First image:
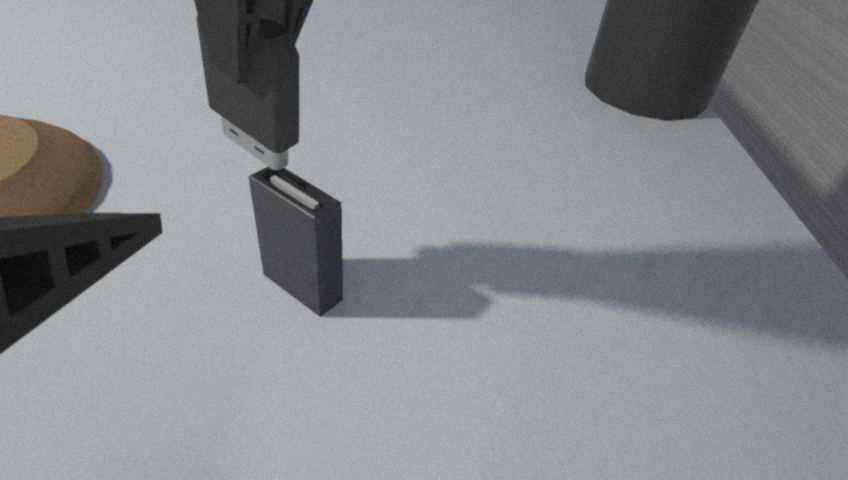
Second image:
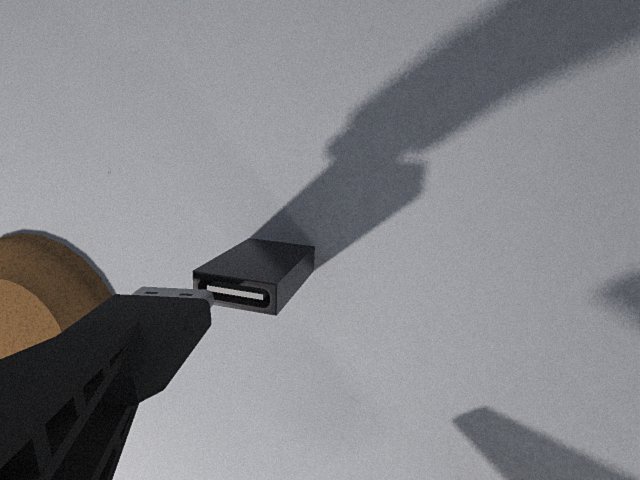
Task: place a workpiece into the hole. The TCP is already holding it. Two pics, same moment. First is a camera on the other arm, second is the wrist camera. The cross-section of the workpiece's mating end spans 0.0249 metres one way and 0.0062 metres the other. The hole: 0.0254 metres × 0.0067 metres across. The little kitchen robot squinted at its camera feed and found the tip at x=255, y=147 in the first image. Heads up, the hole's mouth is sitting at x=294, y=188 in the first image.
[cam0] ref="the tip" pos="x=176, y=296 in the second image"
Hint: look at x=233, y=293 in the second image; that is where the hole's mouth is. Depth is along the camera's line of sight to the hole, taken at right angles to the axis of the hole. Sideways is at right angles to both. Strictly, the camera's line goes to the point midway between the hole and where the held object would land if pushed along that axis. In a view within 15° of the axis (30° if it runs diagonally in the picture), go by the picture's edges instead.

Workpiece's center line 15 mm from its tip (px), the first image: x=252, y=107
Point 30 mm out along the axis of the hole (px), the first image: x=286, y=98
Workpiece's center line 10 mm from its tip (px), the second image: x=160, y=311
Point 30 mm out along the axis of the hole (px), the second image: x=178, y=338
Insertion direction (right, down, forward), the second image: [0.26, -0.25, 0.93]
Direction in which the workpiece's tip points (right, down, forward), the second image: [0.11, -0.31, 0.95]
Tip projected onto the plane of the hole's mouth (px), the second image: x=189, y=288
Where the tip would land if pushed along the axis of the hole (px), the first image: x=258, y=167
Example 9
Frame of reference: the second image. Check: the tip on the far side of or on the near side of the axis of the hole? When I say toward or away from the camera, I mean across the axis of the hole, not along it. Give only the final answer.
Far side
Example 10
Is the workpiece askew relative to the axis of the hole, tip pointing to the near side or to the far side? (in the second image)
Far side
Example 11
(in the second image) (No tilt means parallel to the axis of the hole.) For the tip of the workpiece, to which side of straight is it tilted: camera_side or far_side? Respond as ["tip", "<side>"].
["tip", "far_side"]
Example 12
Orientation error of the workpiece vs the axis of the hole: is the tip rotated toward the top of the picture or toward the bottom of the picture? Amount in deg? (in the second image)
Up, 7°
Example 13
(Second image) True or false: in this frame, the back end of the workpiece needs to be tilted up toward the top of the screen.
True
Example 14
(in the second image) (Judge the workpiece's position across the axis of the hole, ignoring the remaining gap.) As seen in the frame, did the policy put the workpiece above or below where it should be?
Above
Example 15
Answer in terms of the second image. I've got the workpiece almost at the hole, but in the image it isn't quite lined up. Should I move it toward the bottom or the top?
bottom
